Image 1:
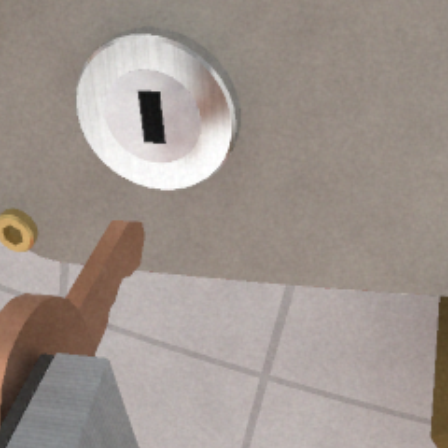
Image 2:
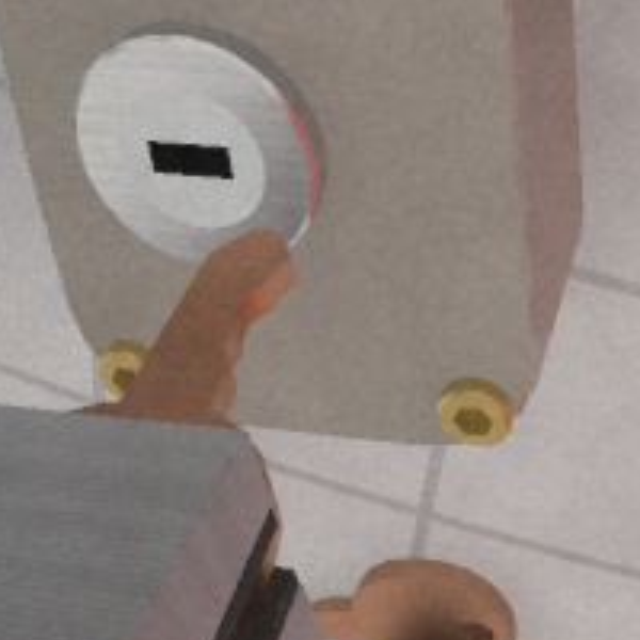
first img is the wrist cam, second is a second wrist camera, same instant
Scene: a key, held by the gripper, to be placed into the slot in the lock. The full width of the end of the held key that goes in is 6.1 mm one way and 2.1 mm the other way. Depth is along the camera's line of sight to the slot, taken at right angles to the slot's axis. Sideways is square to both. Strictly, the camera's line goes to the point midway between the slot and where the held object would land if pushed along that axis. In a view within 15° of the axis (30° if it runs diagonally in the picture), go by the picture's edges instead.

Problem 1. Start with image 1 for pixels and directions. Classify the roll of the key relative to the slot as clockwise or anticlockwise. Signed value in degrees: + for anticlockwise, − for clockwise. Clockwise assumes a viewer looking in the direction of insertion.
3
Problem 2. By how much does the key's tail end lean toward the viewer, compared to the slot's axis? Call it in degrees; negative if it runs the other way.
0
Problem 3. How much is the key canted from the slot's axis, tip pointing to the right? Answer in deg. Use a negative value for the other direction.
0
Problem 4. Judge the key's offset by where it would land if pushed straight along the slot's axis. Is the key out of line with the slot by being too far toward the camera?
No
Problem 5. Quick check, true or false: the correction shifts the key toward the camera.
True
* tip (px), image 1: [134, 228]
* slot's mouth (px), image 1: [151, 117]
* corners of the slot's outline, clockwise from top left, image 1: [137, 90], [160, 91], [166, 143], [144, 142]
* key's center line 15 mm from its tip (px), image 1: [87, 313]
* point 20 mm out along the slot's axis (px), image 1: [85, 212]
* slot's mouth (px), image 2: [190, 159]
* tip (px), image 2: [268, 241]
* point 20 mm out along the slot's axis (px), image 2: [73, 328]
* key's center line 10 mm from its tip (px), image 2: [216, 334]
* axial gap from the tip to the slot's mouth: 8.6 mm
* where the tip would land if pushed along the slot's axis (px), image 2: [309, 173]
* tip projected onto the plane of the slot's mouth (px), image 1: [158, 188]
